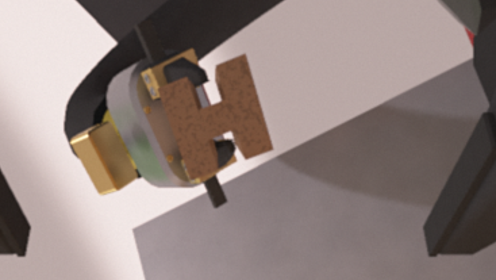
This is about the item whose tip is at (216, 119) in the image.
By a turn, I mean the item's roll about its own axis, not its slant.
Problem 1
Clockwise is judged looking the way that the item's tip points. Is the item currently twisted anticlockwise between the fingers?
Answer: yes

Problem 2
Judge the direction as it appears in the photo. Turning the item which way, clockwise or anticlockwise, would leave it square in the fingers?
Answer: anticlockwise
